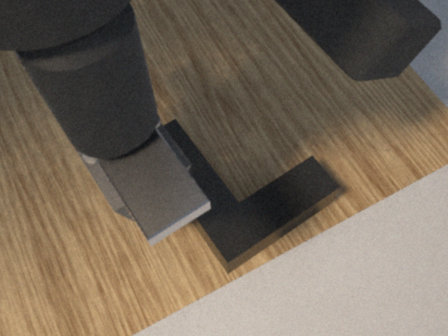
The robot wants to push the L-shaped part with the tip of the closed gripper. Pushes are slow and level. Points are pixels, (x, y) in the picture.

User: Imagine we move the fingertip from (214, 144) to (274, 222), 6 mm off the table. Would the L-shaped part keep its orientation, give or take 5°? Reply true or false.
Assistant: false
